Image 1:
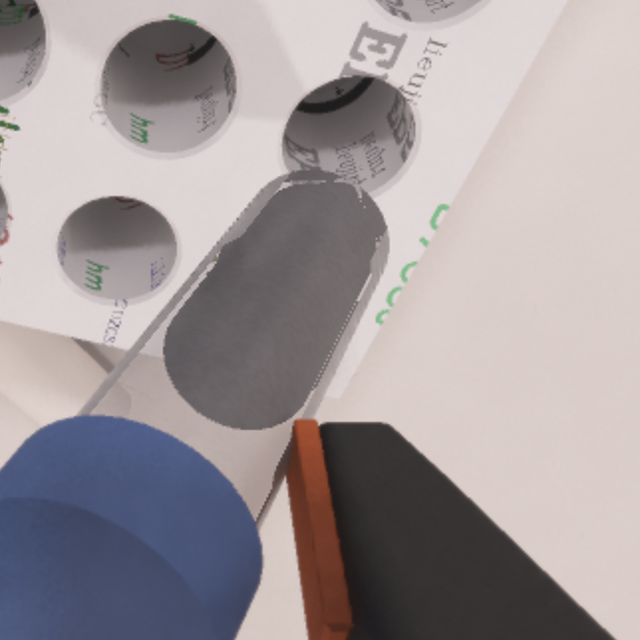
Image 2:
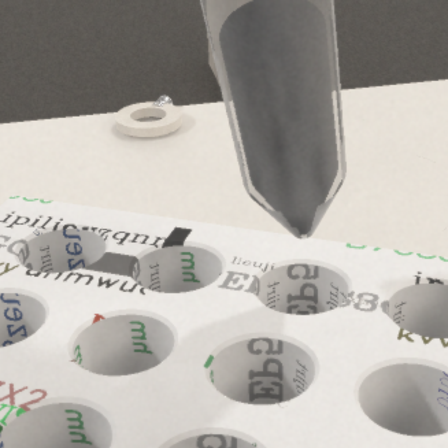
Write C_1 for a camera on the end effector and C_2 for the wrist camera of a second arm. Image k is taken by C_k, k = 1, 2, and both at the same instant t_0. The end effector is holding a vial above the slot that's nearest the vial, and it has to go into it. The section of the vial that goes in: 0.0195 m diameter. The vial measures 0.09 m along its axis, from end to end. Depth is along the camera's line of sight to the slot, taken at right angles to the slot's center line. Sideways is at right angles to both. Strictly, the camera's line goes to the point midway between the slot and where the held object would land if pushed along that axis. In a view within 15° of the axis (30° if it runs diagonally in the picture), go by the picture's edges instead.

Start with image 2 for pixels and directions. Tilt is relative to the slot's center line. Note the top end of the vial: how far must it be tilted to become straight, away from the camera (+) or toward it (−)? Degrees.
22.2°
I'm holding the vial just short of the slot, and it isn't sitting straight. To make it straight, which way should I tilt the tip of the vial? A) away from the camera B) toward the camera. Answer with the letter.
B
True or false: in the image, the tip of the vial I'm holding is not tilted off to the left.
True
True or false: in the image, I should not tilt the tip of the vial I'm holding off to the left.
False
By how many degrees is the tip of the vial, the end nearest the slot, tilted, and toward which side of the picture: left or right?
6.1° to the right
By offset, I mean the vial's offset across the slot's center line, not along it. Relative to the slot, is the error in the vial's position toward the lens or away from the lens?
Toward the lens
